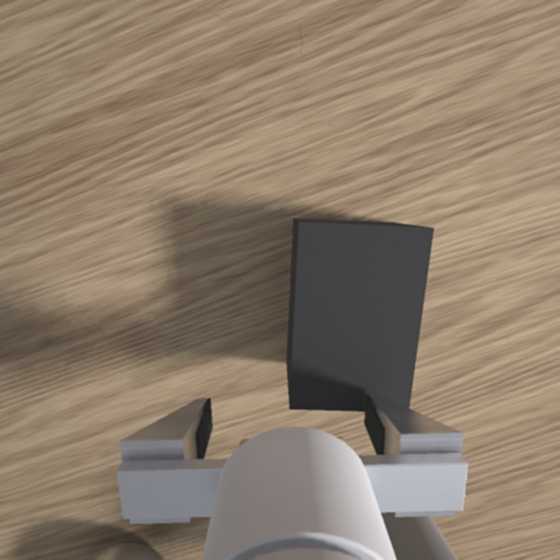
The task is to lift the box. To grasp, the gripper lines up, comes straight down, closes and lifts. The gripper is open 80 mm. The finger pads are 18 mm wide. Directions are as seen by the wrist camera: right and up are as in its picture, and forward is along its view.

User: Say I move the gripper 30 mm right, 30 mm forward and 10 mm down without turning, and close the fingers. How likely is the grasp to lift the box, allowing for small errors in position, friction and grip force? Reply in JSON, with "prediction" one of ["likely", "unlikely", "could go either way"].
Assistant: {"prediction": "unlikely"}
